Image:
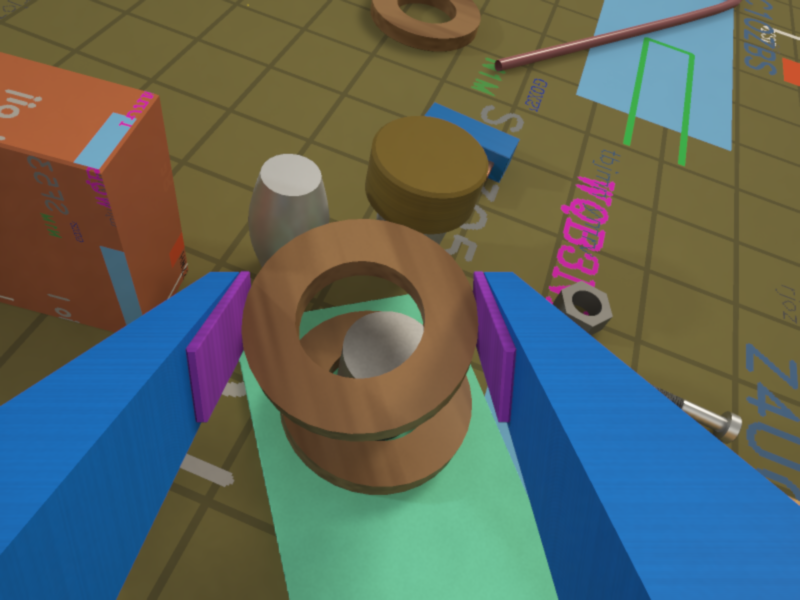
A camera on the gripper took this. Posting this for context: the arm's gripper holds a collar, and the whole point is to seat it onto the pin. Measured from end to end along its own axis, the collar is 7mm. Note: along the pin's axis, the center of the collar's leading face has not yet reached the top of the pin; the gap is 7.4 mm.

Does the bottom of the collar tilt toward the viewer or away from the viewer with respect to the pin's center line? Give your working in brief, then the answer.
Bottom at (361, 329)
10 mm back along its center line: (359, 311)
If it were straight, that would be at (367, 305)
The difference has a component of 6.7 px toward the viewer
At about 3.65 px/mm, that's 6.7 / 3.65 = 1.8 mm
Its upper end leans asin(1.8 / 10) = 10° that way, so its bottom points away from the viewer
Answer: Away
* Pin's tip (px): (390, 351)
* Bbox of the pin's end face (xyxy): [343, 311, 437, 394]
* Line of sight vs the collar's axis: 24 degrees
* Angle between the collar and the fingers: 48 degrees
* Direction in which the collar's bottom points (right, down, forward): [0.00, 0.45, 0.89]
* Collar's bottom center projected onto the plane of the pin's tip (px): (357, 345)
